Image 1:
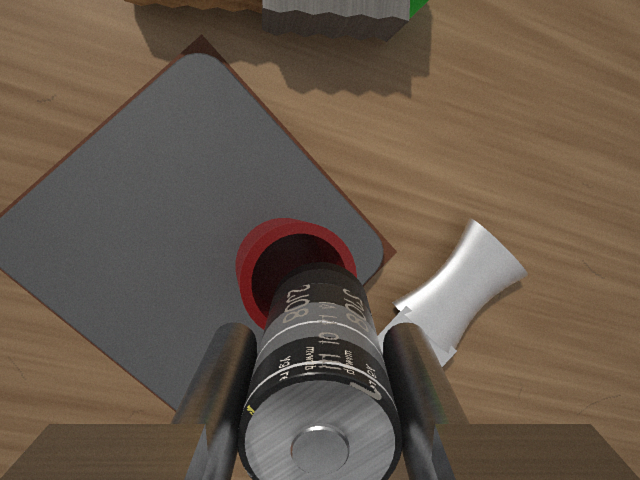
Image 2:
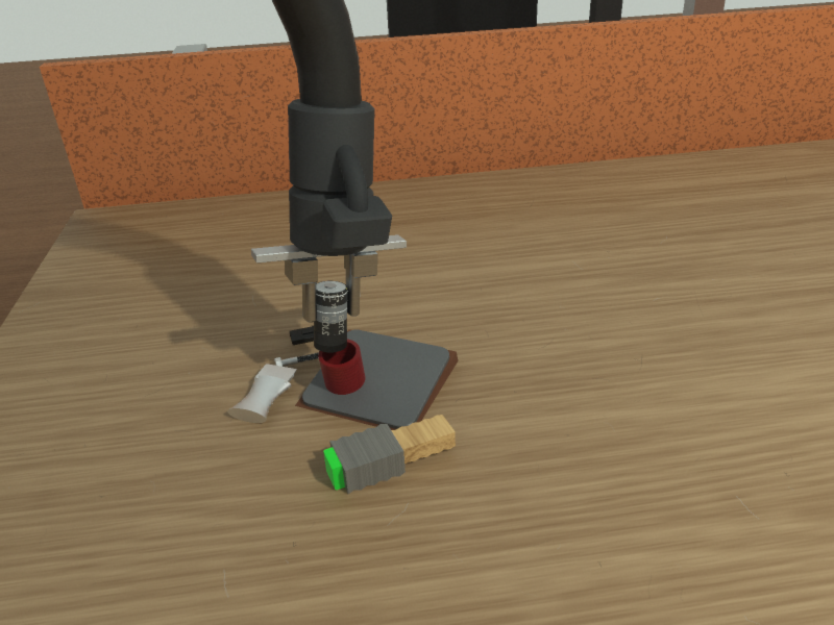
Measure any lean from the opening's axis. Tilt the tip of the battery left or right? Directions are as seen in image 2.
Right

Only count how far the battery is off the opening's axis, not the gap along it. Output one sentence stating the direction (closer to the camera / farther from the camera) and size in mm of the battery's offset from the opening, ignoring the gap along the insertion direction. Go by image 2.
The battery is 5.1 mm farther from the camera.

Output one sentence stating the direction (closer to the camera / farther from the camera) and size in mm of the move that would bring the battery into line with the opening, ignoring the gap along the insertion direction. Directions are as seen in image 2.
Move it 5.1 mm closer to the camera.

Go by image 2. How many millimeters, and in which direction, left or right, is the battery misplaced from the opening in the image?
5.5 mm, left

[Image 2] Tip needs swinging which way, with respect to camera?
Away from the camera.

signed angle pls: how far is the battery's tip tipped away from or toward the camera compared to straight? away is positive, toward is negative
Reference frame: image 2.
-13°

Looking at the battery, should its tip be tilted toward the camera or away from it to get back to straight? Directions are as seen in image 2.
away
